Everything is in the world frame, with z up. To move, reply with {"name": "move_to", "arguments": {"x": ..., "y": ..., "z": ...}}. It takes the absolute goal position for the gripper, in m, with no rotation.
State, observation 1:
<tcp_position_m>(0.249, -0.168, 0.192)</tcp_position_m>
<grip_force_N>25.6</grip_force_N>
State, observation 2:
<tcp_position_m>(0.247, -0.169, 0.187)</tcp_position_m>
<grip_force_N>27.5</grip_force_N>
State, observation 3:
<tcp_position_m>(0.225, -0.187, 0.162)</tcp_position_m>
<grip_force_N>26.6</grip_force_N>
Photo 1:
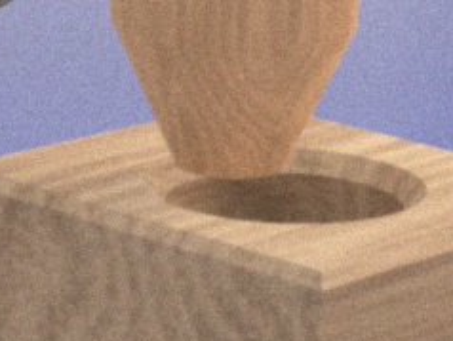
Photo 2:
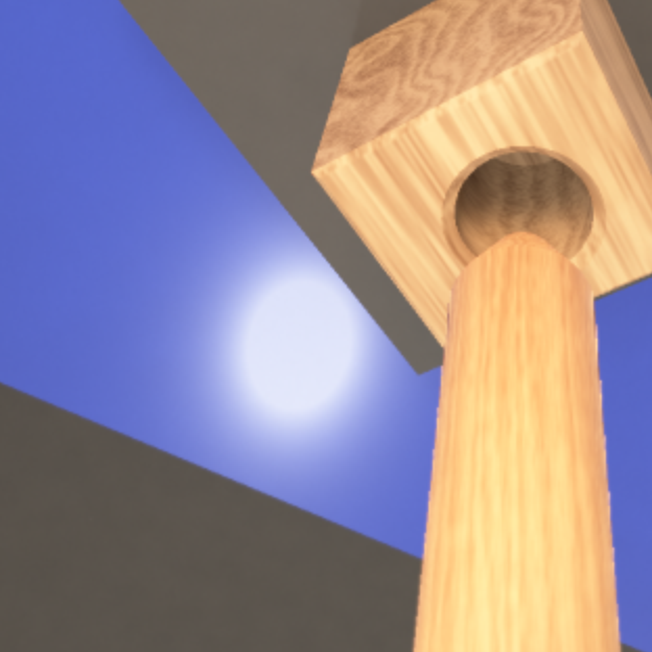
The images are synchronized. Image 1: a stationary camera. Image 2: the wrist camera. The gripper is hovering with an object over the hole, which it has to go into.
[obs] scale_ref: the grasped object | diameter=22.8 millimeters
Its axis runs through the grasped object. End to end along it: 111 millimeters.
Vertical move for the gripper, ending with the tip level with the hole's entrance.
{"name": "move_to", "arguments": {"x": 0.225, "y": -0.187, "z": 0.160}}

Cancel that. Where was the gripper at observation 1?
(0.249, -0.168, 0.192)
